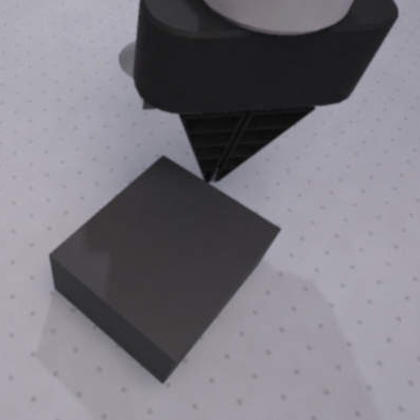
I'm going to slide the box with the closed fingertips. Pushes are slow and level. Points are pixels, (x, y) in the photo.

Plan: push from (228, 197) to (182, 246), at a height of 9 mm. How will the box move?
It slides along with almost no turn.
